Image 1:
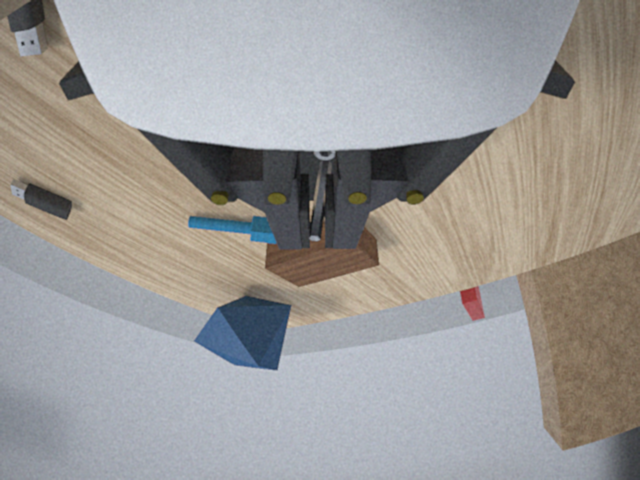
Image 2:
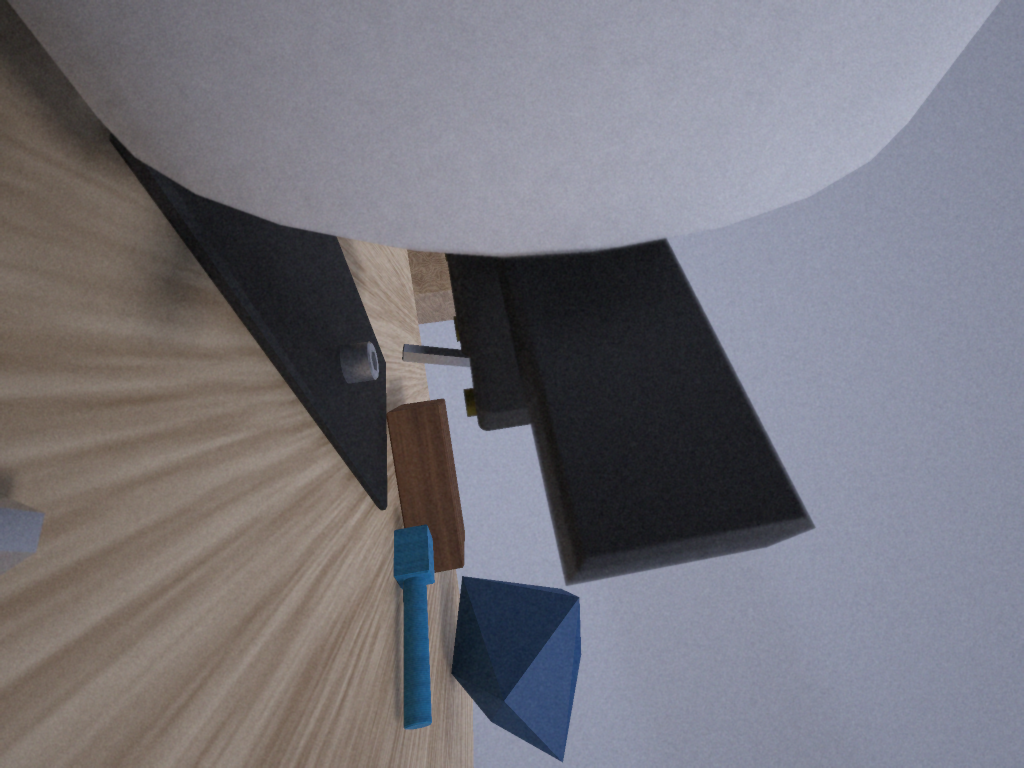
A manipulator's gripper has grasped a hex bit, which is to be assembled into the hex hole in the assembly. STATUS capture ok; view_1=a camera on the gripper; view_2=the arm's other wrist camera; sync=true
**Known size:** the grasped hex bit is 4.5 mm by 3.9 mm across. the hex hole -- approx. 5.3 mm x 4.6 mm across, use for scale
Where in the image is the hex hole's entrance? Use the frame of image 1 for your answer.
(325, 152)

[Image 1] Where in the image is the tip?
(326, 162)

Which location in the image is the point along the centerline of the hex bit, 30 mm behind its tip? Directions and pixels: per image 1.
(314, 237)

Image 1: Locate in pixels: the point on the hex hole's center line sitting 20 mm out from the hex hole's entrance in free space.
(326, 191)

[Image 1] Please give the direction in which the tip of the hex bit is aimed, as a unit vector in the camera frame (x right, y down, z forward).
[0.14, -0.93, 0.33]

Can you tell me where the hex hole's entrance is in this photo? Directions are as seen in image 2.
(374, 360)

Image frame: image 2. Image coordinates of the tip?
(402, 352)

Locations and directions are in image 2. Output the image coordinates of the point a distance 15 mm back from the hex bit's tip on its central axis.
(467, 358)

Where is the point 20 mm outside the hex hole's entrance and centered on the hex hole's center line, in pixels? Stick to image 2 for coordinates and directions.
(459, 348)

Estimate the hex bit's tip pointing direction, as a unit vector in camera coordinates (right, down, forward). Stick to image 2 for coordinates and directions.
[-0.98, -0.09, -0.19]

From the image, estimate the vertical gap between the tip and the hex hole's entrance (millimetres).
6.9 mm

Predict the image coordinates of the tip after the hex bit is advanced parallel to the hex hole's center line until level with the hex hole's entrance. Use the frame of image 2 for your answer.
(372, 356)

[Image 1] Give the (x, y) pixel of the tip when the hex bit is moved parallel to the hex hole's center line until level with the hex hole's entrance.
(325, 150)

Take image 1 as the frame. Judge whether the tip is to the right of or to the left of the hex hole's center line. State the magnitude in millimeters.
right, 0.2 mm

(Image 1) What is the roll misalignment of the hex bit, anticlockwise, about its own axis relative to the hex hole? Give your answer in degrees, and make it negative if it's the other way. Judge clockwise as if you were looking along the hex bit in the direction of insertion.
4.6

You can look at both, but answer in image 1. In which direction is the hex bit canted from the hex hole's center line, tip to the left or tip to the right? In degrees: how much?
right, 8.9°

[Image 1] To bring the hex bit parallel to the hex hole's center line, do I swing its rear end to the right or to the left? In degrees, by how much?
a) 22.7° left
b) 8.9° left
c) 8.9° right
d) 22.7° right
c

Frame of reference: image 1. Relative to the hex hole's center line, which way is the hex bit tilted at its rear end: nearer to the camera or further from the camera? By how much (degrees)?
further, 11.5°

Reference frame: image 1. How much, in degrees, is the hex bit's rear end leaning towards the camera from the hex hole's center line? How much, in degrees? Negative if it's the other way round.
-11.5

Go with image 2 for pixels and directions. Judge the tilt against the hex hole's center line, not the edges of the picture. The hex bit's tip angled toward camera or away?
toward

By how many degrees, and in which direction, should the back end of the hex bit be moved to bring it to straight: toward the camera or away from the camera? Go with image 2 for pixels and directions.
4.5°, toward the camera
